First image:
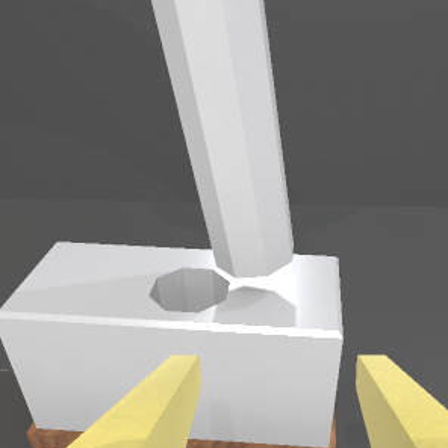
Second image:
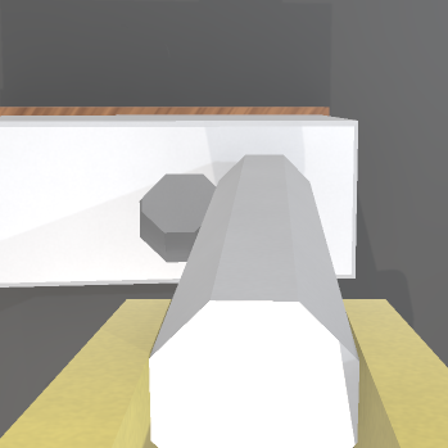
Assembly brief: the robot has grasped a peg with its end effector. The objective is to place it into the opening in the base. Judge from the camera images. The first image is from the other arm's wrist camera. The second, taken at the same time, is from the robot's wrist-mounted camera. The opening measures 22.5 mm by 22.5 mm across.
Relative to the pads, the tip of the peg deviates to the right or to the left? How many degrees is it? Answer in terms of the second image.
right, 1°

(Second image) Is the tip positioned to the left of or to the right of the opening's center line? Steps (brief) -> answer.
Tip at x=264, y=199, opening at x=184, y=218
Gap along the axis ≈ 9.4 mm
Pushed straight in, it lands at x=259, y=194
Its miss has a component of 74.4 px to the right
Scale that way ≈ 3.94 px/mm
Offset = 74.4 / 3.94 = 18.9 mm
=> right

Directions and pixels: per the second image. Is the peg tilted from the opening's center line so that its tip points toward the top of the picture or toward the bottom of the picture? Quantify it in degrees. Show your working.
Tip at x=264, y=199
50 mm back along its center line: x=261, y=249
If it were straight, that would be at x=300, y=235
The difference has a component of 13.7 px toward the bottom of the picture
At about 5.35 px/mm, that's 13.7 / 5.35 = 2.6 mm
Its rear end leans asin(2.6 / 50) = 3° that way, so its tip points toward the top of the picture
=> up, 3°

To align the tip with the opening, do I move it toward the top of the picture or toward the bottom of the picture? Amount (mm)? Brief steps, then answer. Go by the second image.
Tip at x=264, y=199, opening at x=184, y=218
Gap along the axis ≈ 9.4 mm
Pushed straight in, it lands at x=259, y=194
Its miss has a component of 22.1 px toward the top of the picture
Scale that way ≈ 3.91 px/mm
Offset = 22.1 / 3.91 = 5.7 mm
=> down, 5.7 mm

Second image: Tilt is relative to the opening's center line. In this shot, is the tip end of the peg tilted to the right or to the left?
It's tilted to the right.

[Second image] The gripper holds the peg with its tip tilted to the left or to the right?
The tip is tilted to the right.
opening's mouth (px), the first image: x=190, y=288
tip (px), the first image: x=255, y=255
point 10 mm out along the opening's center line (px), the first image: x=187, y=260
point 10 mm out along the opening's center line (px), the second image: x=186, y=224
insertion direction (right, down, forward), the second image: [-0.12, -0.14, 0.98]
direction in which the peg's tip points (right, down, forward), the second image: [0.02, -0.19, 0.98]
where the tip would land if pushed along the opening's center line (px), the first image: x=255, y=281

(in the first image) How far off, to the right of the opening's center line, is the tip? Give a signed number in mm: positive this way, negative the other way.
19.6

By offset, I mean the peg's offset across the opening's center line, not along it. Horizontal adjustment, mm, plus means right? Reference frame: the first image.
-19.6 mm
